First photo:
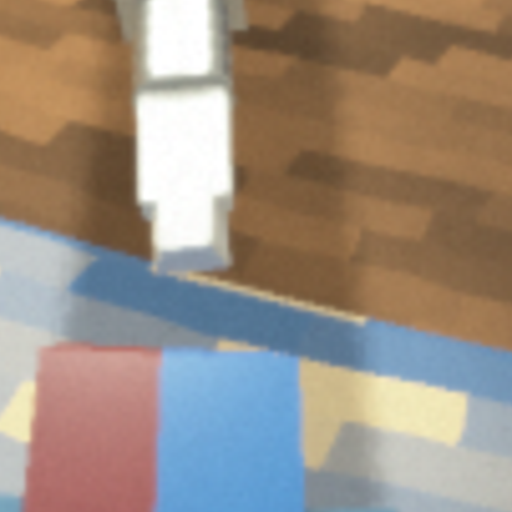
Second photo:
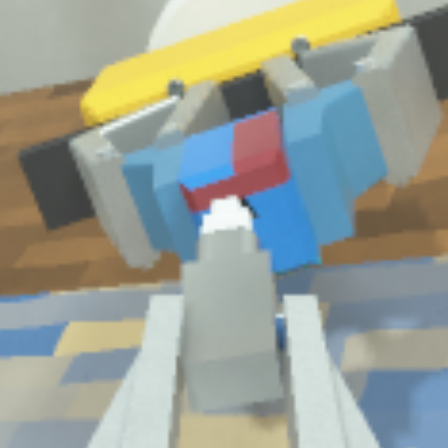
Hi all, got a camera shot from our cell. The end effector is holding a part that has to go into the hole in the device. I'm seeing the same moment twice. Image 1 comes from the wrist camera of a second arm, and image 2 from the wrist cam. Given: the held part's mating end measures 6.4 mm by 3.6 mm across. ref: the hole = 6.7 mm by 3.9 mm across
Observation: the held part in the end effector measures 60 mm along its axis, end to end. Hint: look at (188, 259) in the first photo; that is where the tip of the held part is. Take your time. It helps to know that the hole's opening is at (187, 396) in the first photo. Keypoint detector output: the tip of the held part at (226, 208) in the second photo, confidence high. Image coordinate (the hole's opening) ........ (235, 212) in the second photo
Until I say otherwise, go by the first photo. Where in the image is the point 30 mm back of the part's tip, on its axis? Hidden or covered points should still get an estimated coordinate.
(181, 18)

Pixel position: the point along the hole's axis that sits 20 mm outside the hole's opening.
(191, 214)

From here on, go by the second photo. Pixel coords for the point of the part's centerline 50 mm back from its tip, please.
(231, 340)

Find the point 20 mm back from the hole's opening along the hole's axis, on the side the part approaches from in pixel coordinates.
(233, 255)

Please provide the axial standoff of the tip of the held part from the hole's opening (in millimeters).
11 mm

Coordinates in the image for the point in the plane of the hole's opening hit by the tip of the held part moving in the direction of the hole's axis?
(227, 187)

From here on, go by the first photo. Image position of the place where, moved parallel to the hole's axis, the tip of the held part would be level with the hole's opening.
(186, 362)

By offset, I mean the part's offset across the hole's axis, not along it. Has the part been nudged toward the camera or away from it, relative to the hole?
Toward it

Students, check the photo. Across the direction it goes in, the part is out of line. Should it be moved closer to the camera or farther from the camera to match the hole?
Farther

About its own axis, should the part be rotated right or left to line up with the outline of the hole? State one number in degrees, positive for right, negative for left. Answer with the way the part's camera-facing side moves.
10

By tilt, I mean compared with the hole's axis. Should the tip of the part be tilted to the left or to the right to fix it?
The tip should be tilted to the left.

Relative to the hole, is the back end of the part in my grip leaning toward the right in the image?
No

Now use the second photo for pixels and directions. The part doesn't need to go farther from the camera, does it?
Yes, it does.

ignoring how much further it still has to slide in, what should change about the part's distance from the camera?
make it farther
